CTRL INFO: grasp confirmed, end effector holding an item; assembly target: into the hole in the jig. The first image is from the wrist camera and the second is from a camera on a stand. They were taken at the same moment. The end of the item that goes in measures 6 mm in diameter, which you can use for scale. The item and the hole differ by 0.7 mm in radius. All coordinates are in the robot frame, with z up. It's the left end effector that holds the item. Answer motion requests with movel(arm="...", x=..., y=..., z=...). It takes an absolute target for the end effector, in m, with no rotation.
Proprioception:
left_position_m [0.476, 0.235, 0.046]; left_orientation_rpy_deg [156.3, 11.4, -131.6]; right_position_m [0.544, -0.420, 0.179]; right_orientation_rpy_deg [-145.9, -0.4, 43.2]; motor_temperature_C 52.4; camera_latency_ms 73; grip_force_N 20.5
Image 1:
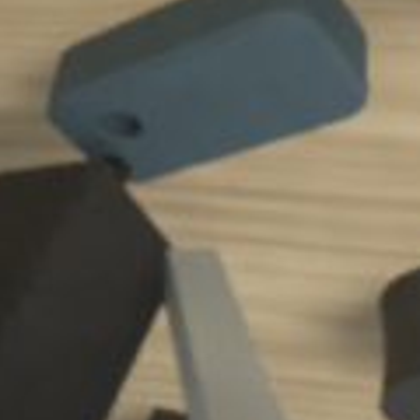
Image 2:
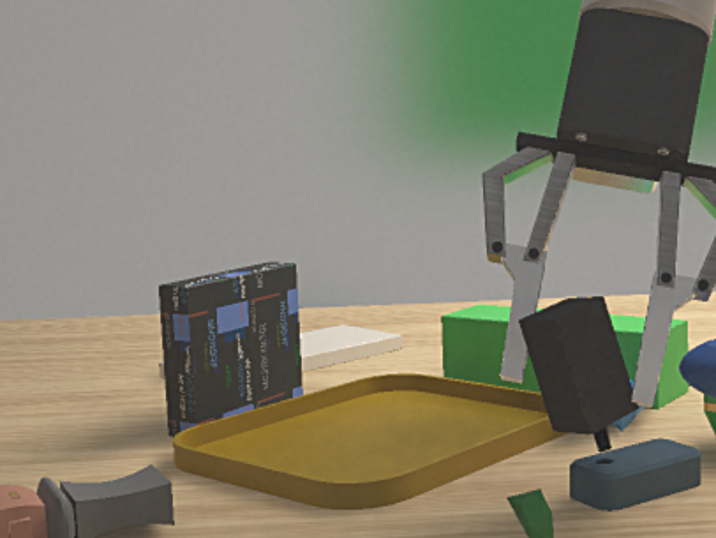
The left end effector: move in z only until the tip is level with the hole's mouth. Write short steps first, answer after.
Now at [0.476, 0.235, 0.046]
Move by [0.000, 0.000, -0.006]
x: 0.476 + 0.000 = 0.476
y: 0.235 + 0.000 = 0.235
z: 0.046 - 0.006 = 0.040
Answer: movel(arm="left", x=0.476, y=0.235, z=0.040)
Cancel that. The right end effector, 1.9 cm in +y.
movel(arm="right", x=0.544, y=-0.401, z=0.179)
